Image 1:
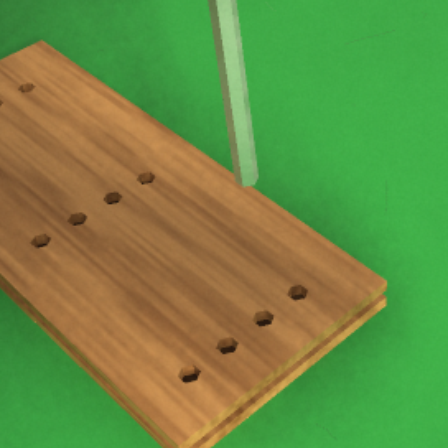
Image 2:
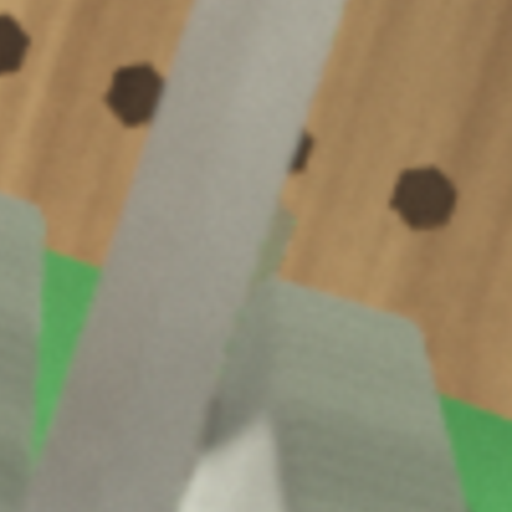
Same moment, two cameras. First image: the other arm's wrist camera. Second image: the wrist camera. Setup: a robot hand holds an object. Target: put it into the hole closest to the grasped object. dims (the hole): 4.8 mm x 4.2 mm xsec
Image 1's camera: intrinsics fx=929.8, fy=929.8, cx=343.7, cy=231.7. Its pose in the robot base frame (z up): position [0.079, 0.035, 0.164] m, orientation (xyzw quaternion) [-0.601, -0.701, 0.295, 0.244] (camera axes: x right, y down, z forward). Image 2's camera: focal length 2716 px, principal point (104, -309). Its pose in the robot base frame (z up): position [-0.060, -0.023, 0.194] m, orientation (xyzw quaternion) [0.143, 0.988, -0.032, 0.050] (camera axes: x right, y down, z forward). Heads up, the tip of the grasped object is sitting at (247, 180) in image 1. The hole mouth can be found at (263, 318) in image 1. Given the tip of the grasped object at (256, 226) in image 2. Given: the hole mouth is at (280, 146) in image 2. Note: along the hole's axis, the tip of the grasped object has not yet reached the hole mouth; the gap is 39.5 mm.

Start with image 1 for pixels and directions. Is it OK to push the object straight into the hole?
No. Move the object 0.06 cm nearer to the camera. Then push it straight in.
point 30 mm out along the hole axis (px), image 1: (251, 219)
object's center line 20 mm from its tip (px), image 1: (235, 94)
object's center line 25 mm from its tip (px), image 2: (215, 305)
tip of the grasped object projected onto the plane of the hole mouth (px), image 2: (286, 140)
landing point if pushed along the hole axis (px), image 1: (262, 316)
